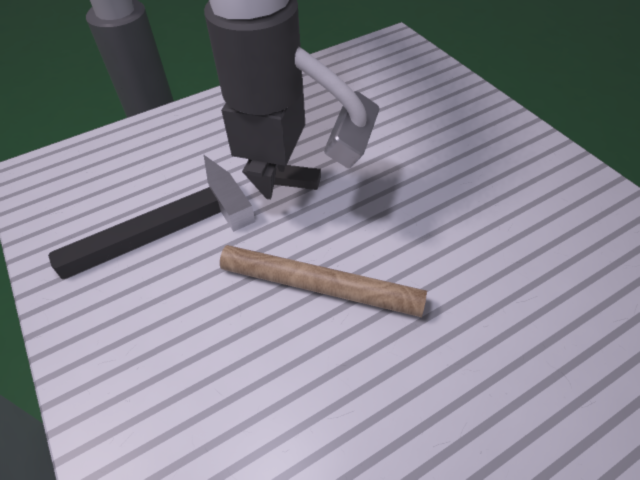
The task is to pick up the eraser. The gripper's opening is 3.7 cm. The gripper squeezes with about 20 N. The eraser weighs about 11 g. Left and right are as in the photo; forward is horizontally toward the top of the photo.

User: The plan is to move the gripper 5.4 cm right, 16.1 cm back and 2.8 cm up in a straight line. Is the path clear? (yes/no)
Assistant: yes
